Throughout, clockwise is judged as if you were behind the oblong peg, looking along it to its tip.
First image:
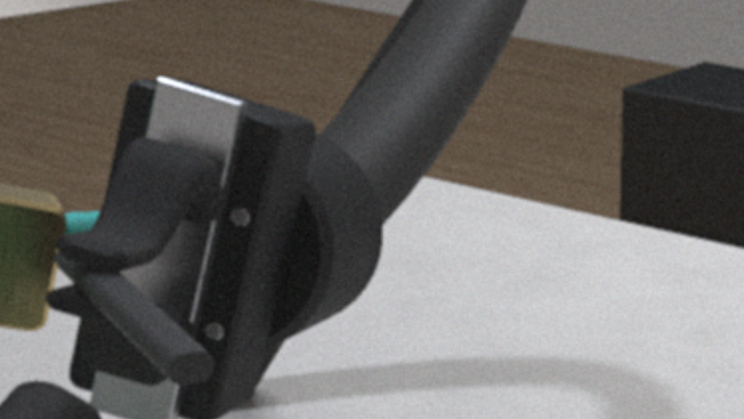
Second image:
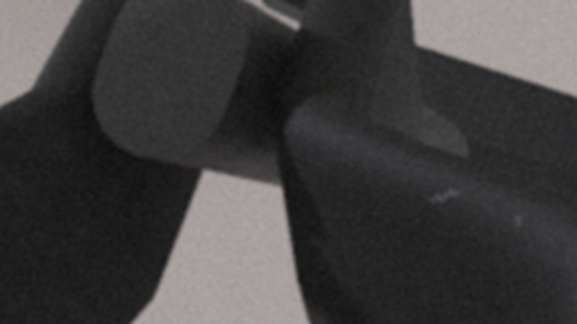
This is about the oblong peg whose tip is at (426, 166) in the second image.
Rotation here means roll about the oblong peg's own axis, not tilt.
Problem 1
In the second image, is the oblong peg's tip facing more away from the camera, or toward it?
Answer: Away
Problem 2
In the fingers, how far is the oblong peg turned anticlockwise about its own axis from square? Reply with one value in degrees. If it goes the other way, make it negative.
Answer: -18
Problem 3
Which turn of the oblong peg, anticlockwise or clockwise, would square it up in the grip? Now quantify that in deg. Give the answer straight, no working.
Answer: 18 deg anticlockwise
